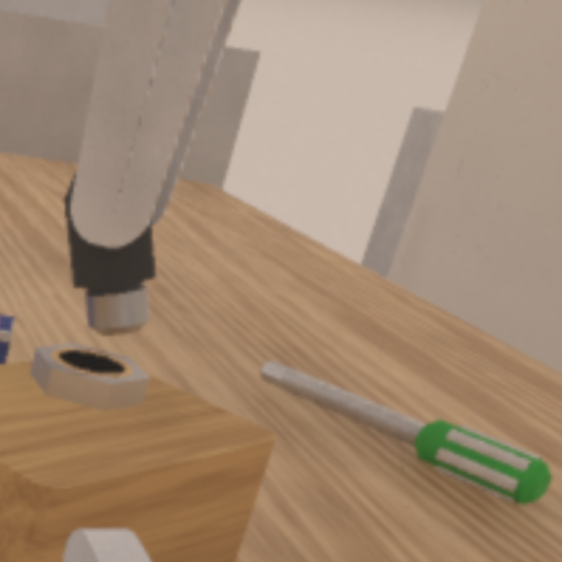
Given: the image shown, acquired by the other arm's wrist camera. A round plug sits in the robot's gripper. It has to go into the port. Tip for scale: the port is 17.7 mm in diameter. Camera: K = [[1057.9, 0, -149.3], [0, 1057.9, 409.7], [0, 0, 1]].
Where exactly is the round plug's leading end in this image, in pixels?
[119, 331]
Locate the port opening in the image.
[91, 362]
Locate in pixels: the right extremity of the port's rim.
[125, 370]
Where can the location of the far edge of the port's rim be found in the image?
[94, 353]
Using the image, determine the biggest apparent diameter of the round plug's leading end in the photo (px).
44 px
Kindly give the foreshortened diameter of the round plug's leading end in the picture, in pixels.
7 px
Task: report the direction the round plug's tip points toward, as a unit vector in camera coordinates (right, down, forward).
[0.15, 0.96, 0.21]
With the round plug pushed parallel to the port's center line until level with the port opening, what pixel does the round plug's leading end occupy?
[116, 344]
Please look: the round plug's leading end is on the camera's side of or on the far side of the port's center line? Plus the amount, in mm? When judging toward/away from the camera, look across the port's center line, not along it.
Unclear from this view: somewhere between 13.0 mm to the far side and 25.0 mm to the far side. A closer look or another angle would help.
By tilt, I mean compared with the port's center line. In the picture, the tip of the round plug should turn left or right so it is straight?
left
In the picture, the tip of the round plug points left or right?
right
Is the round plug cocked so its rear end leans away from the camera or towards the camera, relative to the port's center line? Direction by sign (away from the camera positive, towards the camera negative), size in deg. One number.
5
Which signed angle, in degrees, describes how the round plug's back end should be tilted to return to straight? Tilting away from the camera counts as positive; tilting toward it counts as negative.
-5°
